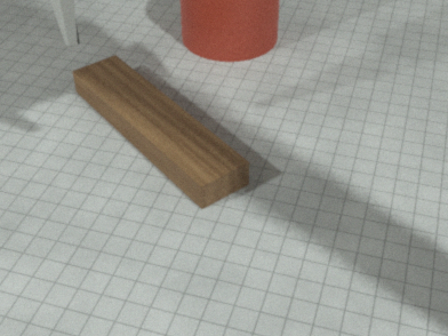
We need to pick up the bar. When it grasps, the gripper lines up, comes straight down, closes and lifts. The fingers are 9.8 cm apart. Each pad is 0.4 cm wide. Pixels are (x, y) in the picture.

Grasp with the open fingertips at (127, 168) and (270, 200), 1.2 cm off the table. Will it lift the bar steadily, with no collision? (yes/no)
no
